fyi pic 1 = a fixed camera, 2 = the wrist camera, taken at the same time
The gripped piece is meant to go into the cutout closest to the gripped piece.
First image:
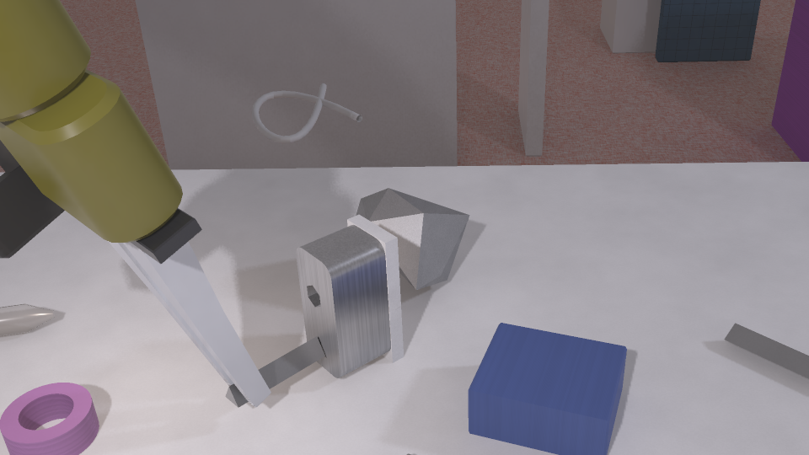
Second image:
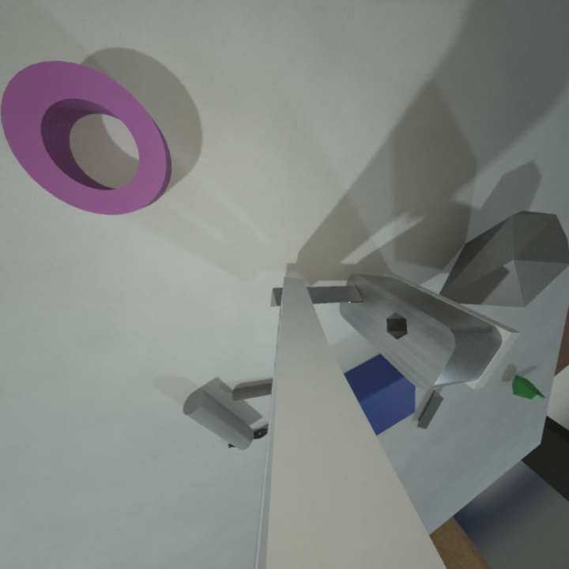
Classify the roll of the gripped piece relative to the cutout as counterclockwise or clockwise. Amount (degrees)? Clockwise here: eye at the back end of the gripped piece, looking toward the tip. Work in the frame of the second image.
0 degrees
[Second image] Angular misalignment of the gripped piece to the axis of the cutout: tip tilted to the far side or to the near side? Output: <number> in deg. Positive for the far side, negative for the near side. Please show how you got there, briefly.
If it were straight, the gripped piece would be seen about 49° from end-on
It's seen about 51° from end-on
Its back end leans 51 - 49 = 2° to the far side, so its tip points to the near side
Answer: -2
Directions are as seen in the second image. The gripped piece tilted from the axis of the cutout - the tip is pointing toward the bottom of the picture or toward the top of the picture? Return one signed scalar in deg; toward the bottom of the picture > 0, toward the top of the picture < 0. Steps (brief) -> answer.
Tip at (356, 296)
30 mm back along its center line: (308, 298)
If it were straight, that would be at (309, 293)
The difference has a component of 4.7 px toward the bottom of the picture
At about 1.96 px/mm, that's 4.7 / 1.96 = 2.4 mm
Its back end leans asin(2.4 / 30) = 5° that way, so its tip points toward the top of the picture
Answer: -5
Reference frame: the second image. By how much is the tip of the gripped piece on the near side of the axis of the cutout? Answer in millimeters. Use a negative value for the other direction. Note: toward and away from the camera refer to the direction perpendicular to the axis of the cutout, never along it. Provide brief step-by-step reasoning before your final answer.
The second image: tip at (356, 296), cutout at (355, 296)
The first image: tip at (317, 346), cutout at (319, 347)
Let g be the gap along the axis, d the offset away from the second image's camera, and s the offset downward in the second image
s ≈ -0.1 mm
In the second image it looks -0.3 mm out along the axis: 0.76 g + 0.65 d = -0.3
In the first image it looks -1.1 mm across the axis (down is positive): 0.95 d + 0.3 s = -1.1
Solving: g = 0.6 mm, d = -1.1 mm
Answer: 1.1
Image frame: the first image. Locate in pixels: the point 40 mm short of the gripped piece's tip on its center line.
(248, 386)
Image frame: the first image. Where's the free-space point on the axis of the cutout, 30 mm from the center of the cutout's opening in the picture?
(265, 375)
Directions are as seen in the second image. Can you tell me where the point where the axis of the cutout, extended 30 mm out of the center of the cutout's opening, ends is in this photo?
(309, 294)
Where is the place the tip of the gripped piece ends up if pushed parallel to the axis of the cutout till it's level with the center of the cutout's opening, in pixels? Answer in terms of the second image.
(357, 296)
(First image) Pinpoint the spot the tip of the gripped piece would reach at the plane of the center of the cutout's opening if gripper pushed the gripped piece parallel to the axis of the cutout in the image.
(318, 345)
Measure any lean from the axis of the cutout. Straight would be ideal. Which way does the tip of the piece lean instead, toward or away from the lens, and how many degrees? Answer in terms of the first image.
Away from the lens, 4°
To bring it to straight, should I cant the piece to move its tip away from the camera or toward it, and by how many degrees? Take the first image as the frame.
Tip toward the camera, 4°
